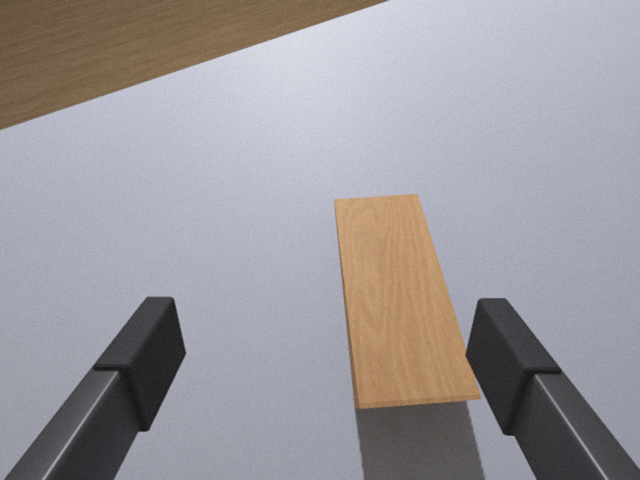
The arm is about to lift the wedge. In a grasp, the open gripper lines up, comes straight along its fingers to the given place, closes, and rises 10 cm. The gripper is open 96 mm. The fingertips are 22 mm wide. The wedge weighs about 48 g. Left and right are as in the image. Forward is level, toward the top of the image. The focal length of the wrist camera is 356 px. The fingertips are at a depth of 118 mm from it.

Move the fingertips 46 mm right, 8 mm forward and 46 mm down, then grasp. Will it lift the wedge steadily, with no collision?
Yes.
